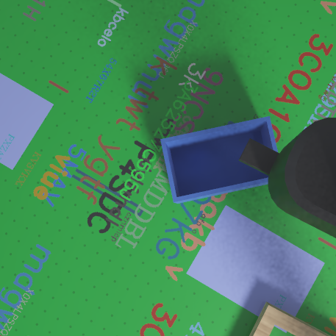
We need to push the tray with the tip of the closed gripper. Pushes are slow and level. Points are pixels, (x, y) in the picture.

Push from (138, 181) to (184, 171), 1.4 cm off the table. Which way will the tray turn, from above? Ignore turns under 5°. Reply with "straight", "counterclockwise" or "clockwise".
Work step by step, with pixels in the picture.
In the picture, it goes mostly right.
The center of mass is at (221, 162).
The push's line passes through the center of mass.
Pushing right, through the center of mass, slides it with almost no turn.
Answer: straight
